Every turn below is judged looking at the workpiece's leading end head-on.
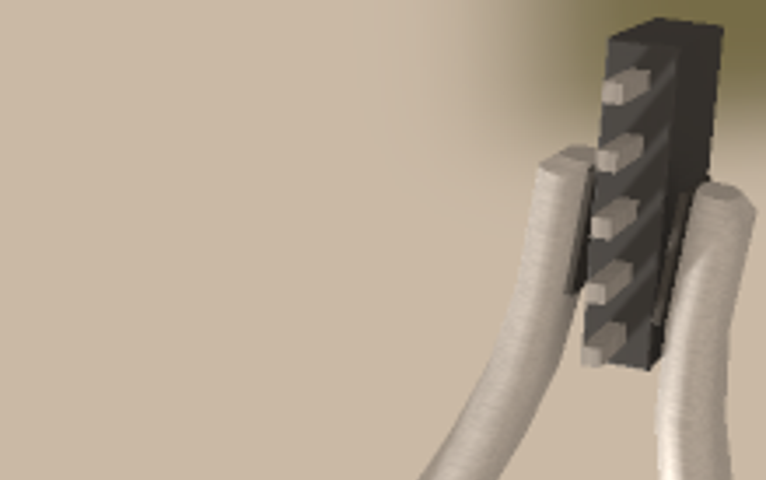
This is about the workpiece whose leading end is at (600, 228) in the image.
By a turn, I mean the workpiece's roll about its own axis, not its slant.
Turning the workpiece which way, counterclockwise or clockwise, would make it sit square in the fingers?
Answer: Clockwise
